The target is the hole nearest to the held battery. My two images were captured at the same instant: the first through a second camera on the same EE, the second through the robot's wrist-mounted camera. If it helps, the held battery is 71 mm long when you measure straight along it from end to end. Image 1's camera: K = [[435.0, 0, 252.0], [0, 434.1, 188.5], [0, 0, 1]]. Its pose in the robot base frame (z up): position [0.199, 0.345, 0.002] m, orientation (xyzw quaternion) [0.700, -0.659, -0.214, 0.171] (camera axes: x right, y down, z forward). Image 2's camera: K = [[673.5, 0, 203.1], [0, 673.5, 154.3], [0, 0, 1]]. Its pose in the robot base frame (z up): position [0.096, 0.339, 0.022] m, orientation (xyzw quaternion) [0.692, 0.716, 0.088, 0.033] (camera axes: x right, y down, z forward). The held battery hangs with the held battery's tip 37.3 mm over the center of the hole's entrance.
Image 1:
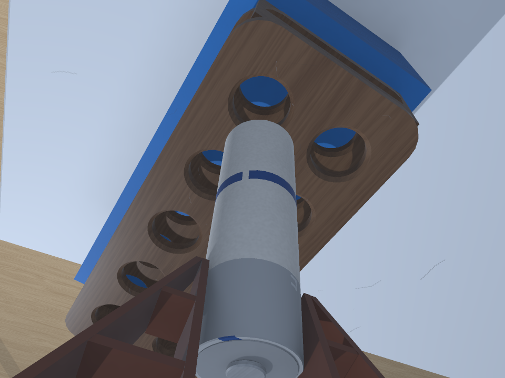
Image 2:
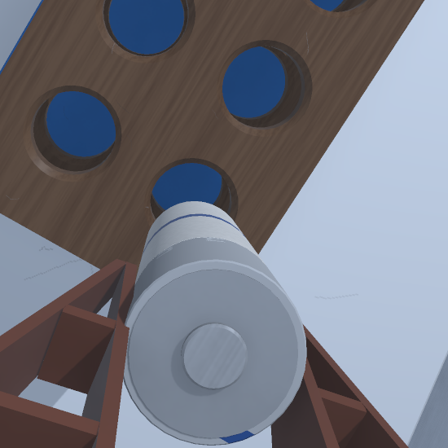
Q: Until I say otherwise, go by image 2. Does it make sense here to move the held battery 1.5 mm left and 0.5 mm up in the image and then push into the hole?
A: Not yet. That move goes the wrong way. Tilt the held battery's rear end 9° down in the image, pivoting on its tip. Move the held battery 1.5 mm right and 0.5 mm up in the image. Then push it straight in.
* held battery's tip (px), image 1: (259, 148)
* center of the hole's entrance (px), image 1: (261, 106)
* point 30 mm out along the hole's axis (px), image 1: (255, 140)
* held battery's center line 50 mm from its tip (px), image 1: (251, 280)
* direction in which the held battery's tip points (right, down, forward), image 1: [0.05, -0.64, 0.76]
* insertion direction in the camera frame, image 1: [0.07, -0.52, 0.85]
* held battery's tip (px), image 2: (194, 249)
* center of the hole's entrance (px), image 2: (191, 204)
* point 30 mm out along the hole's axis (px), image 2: (198, 237)
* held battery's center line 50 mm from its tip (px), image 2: (205, 308)
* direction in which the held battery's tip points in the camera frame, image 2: [-0.05, -0.03, 1.00]
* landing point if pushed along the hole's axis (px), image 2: (185, 206)
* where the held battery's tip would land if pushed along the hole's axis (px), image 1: (265, 105)
